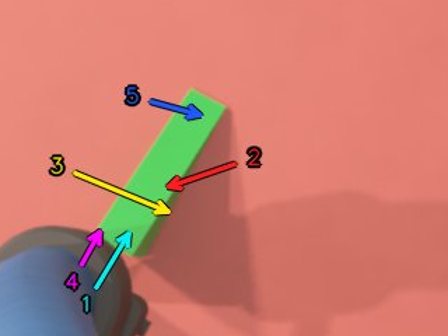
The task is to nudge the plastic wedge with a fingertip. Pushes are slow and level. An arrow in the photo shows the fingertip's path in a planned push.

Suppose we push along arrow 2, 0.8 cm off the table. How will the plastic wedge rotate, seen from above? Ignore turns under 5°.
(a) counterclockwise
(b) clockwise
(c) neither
a
